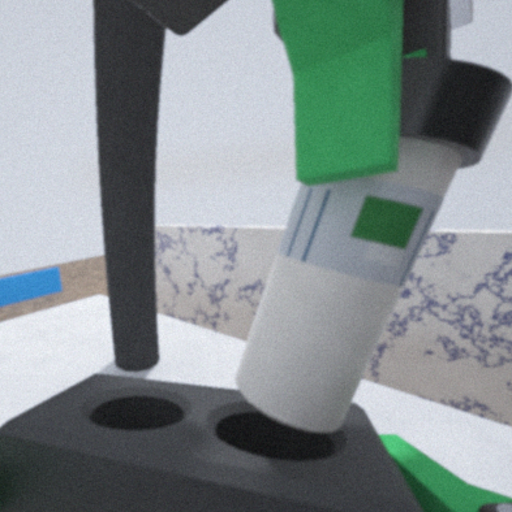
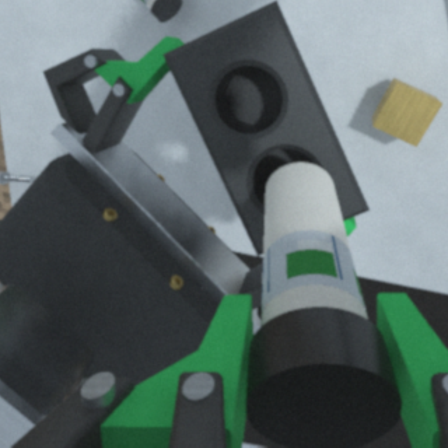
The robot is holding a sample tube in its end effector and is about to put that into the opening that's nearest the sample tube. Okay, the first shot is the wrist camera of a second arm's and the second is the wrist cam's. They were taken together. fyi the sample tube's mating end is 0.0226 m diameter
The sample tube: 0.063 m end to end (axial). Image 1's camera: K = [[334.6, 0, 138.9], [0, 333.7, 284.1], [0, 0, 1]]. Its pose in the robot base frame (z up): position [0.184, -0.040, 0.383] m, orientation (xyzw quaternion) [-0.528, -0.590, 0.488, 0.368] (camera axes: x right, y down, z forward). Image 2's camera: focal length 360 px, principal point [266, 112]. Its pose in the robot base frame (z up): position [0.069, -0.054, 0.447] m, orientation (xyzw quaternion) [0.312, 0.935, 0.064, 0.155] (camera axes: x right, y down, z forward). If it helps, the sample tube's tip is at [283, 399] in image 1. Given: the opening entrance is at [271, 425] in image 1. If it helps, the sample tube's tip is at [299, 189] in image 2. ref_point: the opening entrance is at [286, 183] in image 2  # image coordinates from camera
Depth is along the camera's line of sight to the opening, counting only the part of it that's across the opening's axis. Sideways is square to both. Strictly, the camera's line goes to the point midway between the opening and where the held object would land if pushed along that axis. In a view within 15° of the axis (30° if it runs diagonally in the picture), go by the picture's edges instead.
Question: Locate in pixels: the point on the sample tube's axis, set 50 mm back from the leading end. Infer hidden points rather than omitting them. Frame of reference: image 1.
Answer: [375, 168]

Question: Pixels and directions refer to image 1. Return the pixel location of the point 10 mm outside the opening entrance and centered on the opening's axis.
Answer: [270, 379]

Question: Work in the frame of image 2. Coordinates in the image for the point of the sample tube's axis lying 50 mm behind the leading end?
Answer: [315, 338]

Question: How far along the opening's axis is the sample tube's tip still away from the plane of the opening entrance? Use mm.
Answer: 4.5 mm

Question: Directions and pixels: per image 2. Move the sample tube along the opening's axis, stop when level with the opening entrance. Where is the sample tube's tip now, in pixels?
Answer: [299, 185]

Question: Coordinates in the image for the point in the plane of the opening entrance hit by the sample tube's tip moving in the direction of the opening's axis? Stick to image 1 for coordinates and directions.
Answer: [284, 419]

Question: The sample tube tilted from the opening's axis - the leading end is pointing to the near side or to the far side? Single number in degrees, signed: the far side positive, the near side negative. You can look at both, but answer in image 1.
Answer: 7

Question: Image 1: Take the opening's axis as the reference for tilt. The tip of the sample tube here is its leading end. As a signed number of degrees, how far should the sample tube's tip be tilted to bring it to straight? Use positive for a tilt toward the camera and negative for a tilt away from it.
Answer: +7°

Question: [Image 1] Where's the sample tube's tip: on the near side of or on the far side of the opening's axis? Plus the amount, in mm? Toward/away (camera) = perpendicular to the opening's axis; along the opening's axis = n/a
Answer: Far side, 3.8 mm

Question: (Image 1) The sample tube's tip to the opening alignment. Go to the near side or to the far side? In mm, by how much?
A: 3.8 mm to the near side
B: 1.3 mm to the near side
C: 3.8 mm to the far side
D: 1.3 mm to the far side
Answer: A

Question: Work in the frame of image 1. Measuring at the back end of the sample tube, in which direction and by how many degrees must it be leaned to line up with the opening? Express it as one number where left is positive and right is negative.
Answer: +18°

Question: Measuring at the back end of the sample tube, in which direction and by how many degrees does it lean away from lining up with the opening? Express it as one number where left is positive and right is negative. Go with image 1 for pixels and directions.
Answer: -18°
